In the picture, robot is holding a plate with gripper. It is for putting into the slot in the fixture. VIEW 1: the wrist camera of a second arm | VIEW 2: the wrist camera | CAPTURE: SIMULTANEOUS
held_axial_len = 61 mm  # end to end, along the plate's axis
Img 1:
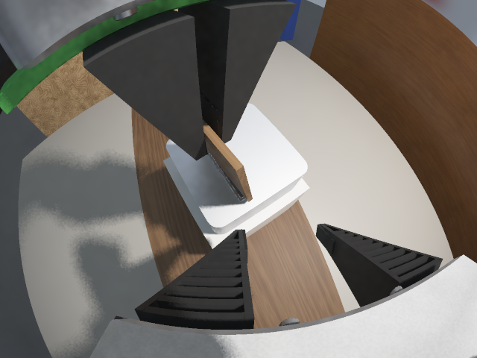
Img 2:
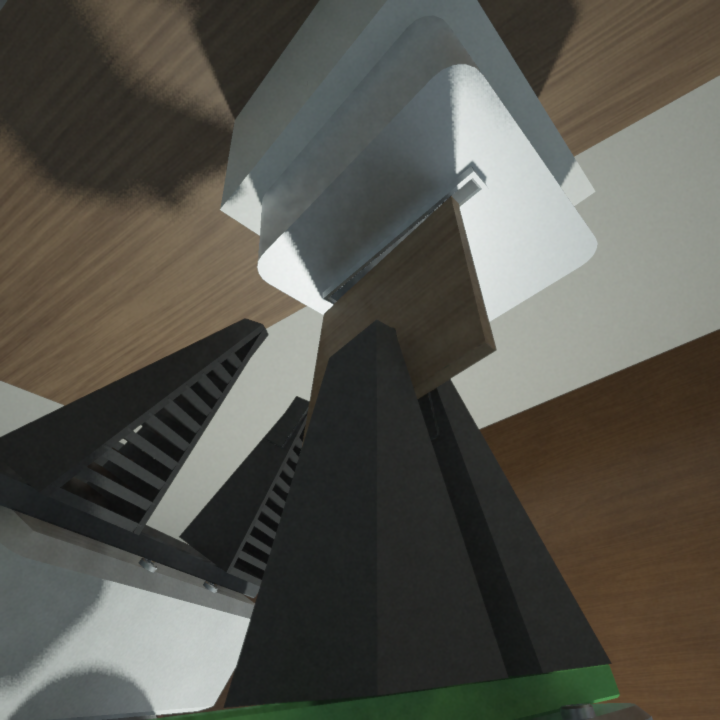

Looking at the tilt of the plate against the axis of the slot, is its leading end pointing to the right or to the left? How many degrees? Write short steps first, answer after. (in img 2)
Leading end at x=383, y=264
20 mm back along its center line: x=383, y=302
If it were straight, that would be at x=392, y=309
The difference has a component of 7.4 px to the left
At about 3.44 px/mm, that's 7.4 / 3.44 = 2.2 mm
Its back end leans asin(2.2 / 20) = 6° that way, so its leading end points to the right
So: 6 deg right
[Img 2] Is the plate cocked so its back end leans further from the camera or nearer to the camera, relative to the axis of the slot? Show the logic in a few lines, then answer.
Leading end at x=383, y=264
20 mm back along its center line: x=383, y=302
If it were straight, that would be at x=392, y=309
The difference has a component of 7.7 px nearer to the camera
At about 2.36 px/mm, that's 7.7 / 2.36 = 3.3 mm
Its back end leans asin(3.3 / 20) = 9° that way, so its leading end points further from the camera
So: nearer
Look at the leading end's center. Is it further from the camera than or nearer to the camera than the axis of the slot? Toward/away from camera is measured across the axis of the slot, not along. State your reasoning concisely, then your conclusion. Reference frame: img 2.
Img 2: leading end at x=383, y=264, slot at x=396, y=249
Img 1: leading end at x=225, y=168, slot at x=220, y=163
Let g be the gap along the axis, d the offset away from img 2's camera, and s the offset to the right in img 2
s ≈ -5.1 mm
In img 2 it looks 3.5 mm out along the axis: 0.64 g + 0.77 d + 0.02 s = 3.5
In img 1 it looks 2.8 mm across the axis (right is positive): 0.99 d + 0.1 s = 2.8
Solving: g = 1.6 mm, d = 3.3 mm
So: further
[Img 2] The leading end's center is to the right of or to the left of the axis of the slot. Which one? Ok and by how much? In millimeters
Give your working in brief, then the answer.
Leading end at x=383, y=264, slot at x=396, y=249
Gap along the axis ≈ 1.6 mm
Pushed straight in, it lands at x=382, y=261
Its miss has a component of 16.1 px to the left
Scale that way ≈ 3.15 px/mm
Offset = 16.1 / 3.15 = 5.1 mm
So: 5.1 mm left
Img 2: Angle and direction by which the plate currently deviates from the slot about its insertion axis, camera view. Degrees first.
3° counterclockwise
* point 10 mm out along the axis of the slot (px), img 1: x=220, y=156
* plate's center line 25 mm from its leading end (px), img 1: x=217, y=154
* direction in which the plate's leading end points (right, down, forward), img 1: [0.15, 0.29, 0.94]
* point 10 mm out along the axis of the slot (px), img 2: x=401, y=270
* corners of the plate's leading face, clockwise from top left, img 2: x=323, y=313, x=450, y=195, x=458, y=203, x=331, y=318
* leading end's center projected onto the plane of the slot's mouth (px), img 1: x=225, y=169
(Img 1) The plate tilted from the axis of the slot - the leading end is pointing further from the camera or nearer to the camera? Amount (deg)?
5 deg further
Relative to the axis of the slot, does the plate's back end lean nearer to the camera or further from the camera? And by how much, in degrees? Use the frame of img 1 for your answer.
5 deg nearer
